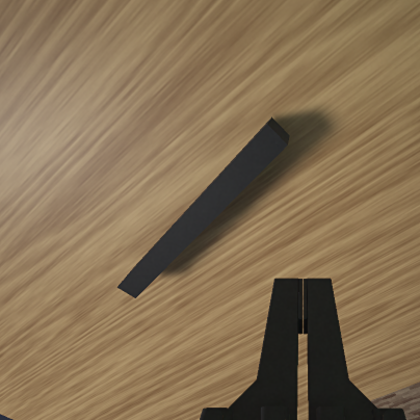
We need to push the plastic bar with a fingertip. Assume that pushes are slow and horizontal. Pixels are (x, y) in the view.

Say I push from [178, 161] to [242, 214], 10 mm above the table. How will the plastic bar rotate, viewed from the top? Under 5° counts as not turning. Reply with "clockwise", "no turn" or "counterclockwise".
clockwise
